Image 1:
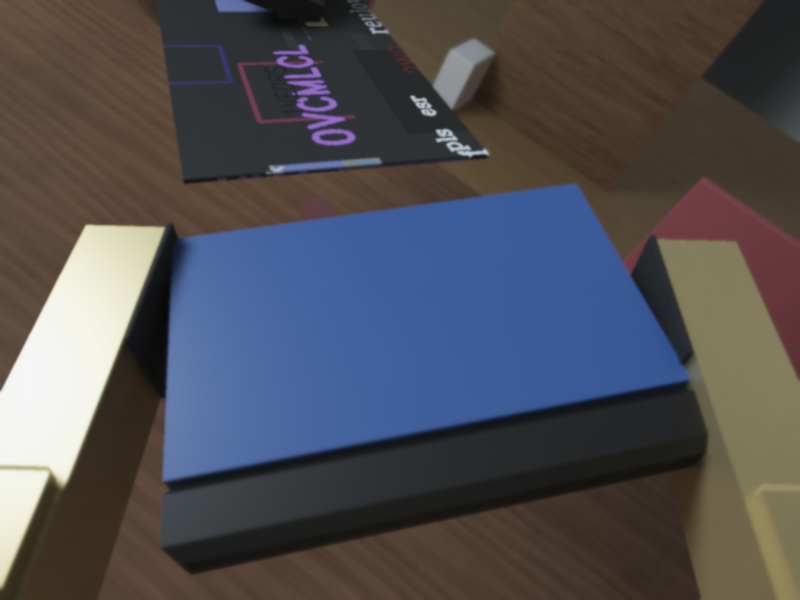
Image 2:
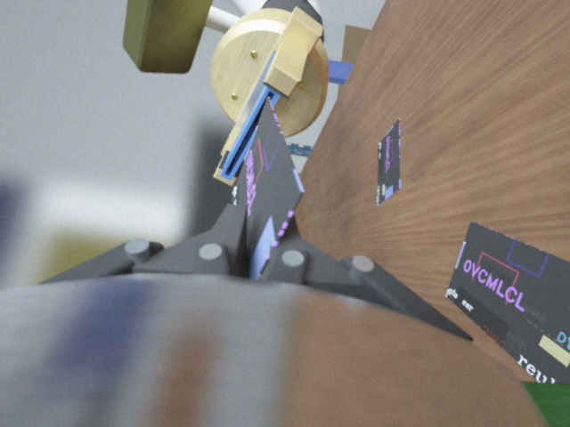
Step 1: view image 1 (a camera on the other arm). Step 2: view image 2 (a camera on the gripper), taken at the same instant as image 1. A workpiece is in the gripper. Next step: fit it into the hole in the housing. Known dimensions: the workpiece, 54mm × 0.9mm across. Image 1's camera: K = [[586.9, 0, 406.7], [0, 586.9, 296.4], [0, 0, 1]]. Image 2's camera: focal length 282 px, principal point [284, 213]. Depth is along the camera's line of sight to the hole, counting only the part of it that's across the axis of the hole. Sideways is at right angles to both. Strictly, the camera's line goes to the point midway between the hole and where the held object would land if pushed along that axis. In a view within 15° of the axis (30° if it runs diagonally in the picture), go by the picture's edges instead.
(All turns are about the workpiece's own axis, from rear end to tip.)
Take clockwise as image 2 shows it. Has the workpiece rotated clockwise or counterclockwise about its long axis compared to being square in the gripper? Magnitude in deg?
Clockwise, 17.4°

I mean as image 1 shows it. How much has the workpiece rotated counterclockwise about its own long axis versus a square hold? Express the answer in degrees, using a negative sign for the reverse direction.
17.4

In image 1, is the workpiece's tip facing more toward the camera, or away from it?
Toward
